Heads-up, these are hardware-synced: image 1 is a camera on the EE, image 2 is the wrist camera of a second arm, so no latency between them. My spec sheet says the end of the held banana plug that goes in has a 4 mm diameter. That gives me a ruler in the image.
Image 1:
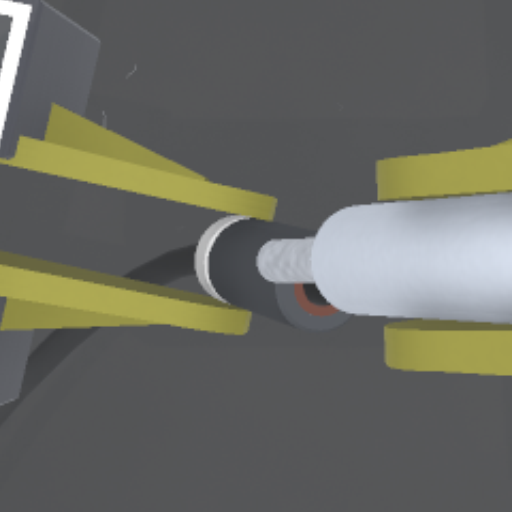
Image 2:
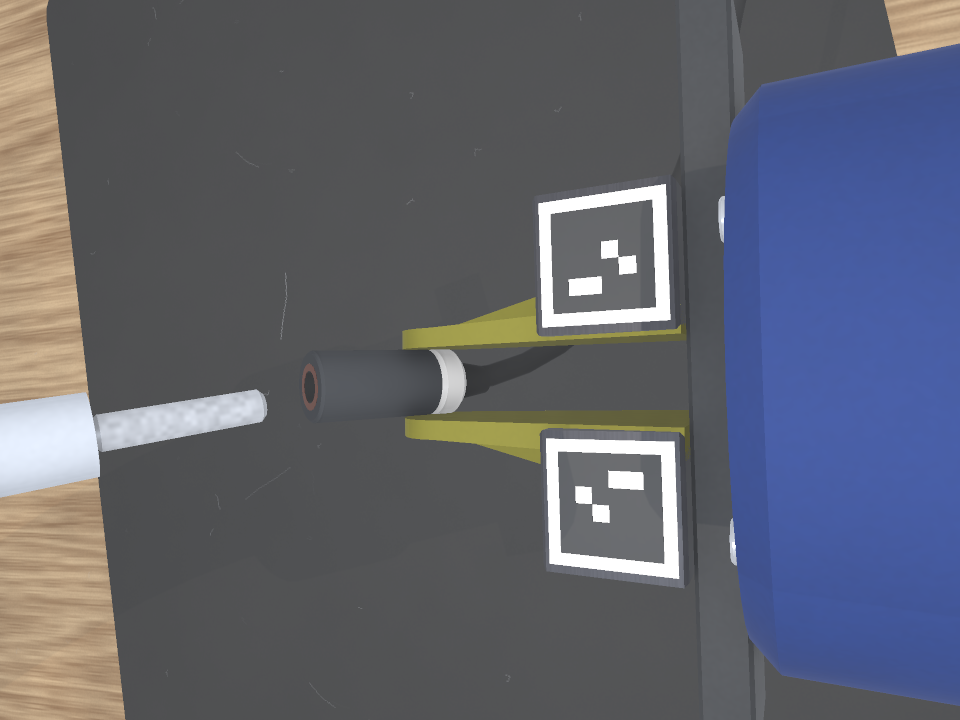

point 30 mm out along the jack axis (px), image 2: (58, 398)
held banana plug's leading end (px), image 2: (263, 404)
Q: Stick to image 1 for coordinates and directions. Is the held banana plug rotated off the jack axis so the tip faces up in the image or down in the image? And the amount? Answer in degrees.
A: down, 6°
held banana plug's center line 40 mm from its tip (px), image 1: (504, 258)
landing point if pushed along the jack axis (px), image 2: (336, 400)
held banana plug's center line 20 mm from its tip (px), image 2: (69, 438)
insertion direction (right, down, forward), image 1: [-0.57, -0.09, 0.82]
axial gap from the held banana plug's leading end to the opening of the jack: 0.009 m
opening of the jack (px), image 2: (309, 387)
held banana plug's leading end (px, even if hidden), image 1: (274, 261)
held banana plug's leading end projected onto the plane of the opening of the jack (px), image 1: (236, 250)
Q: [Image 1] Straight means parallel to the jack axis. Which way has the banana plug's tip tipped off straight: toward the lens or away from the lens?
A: Away from the lens, by 3°.
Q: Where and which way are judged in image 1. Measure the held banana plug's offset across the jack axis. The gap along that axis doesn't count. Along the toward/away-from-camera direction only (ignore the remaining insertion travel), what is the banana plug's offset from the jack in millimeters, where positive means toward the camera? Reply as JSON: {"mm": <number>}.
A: {"mm": 10}
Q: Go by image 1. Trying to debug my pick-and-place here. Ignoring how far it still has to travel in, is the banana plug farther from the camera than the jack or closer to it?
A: Closer
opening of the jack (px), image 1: (323, 284)
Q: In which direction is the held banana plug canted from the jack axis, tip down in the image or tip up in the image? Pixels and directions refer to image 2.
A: up
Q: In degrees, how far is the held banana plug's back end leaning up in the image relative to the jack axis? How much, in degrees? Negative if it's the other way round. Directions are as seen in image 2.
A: -7
